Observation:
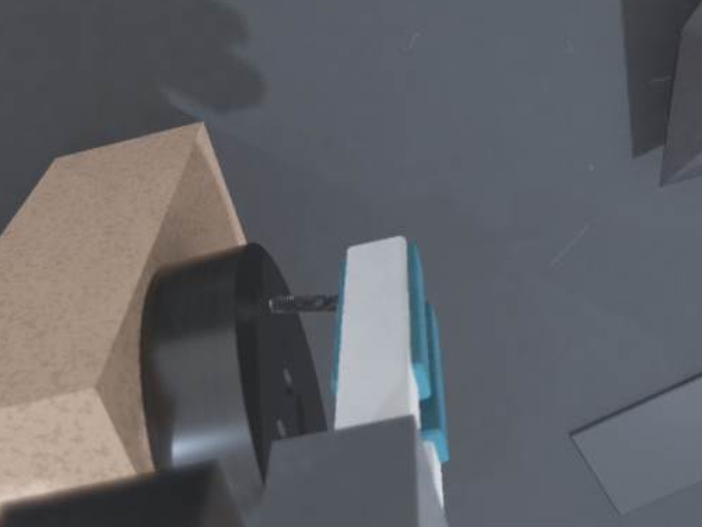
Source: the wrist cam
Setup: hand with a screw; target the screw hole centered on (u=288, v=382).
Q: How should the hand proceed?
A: Swing the screw's rear end 11.3 degrees up in the image and 3.3 degrees toward the camera, pivoting on its tip. Move the screw 13.5 mm down in the image and 7.9 mm away from the camera. Then guide it straight in.
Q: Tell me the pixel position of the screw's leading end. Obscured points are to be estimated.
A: (271, 304)
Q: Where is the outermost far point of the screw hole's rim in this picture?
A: (290, 381)
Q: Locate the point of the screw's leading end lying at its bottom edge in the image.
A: (271, 313)
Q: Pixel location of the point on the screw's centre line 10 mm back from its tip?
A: (331, 303)
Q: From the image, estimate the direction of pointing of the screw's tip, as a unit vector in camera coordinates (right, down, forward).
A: [-1.00, 0.03, 0.06]
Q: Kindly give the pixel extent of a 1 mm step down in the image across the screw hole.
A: 5.8
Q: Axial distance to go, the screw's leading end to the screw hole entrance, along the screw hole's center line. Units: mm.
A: 1.8 mm
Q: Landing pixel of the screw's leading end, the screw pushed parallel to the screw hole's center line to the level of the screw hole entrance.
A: (261, 306)
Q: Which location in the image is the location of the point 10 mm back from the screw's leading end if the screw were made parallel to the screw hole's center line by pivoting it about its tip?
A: (329, 291)
